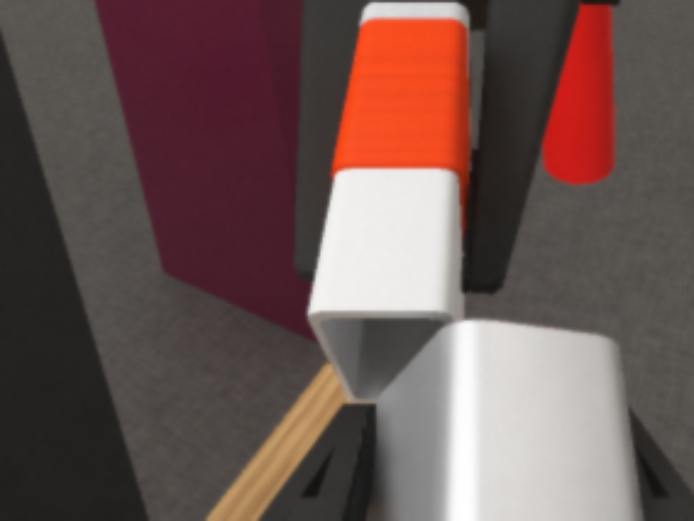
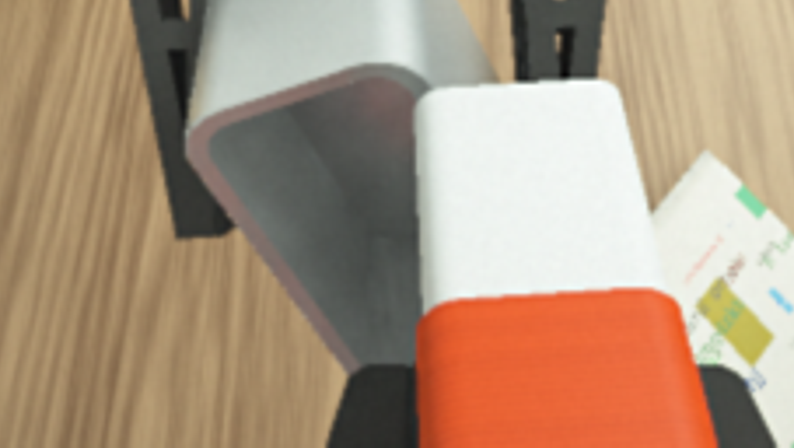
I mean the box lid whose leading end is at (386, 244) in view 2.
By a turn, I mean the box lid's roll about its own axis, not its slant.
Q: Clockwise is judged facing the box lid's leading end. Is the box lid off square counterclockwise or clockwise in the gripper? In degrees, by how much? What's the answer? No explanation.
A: 21° counterclockwise
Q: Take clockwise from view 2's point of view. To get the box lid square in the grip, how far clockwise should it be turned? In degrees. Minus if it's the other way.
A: 21
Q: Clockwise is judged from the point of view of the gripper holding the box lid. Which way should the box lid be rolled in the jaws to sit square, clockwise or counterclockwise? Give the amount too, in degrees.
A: 21° counterclockwise
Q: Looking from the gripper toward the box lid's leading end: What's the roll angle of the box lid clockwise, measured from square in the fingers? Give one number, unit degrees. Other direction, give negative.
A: 21
